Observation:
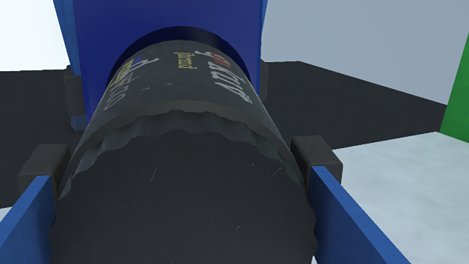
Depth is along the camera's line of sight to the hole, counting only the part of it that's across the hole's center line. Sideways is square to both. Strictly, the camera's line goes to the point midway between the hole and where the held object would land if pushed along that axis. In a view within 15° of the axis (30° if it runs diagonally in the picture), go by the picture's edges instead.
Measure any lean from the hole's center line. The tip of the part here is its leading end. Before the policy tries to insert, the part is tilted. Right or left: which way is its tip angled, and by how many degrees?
Right, 7 degrees
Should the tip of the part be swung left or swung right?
It should be swung left.
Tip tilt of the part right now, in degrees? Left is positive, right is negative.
-7°
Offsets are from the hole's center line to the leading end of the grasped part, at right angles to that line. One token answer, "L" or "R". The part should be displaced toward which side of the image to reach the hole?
R
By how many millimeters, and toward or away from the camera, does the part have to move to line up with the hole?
0.7 mm toward the camera.
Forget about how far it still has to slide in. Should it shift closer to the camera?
Yes
